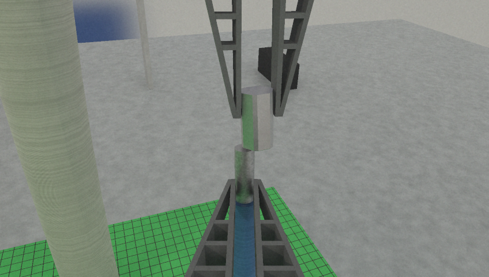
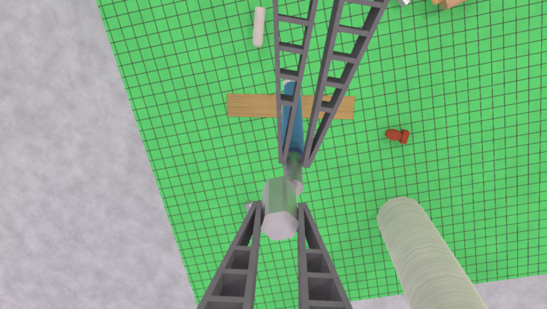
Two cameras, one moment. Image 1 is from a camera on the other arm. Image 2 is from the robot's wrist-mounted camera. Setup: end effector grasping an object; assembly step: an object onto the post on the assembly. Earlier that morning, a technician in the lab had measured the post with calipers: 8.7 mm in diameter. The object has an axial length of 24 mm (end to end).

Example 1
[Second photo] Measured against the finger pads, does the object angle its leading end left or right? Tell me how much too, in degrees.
2 degrees left
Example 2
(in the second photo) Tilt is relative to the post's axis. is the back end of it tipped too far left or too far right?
right
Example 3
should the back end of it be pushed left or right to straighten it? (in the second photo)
left
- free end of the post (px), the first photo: [244, 147]
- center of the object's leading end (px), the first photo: [257, 144]
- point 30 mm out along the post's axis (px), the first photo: [244, 78]
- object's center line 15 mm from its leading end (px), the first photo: [257, 111]
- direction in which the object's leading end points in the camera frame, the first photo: [0.04, 0.92, 0.39]
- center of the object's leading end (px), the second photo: [279, 189]
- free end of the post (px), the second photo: [292, 188]
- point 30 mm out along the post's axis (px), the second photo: [293, 235]
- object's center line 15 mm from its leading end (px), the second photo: [279, 211]
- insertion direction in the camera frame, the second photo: [0.04, -0.49, 0.87]
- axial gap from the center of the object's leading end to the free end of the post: 0.9 mm
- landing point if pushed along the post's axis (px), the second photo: [279, 188]
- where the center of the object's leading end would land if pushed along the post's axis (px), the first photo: [257, 146]
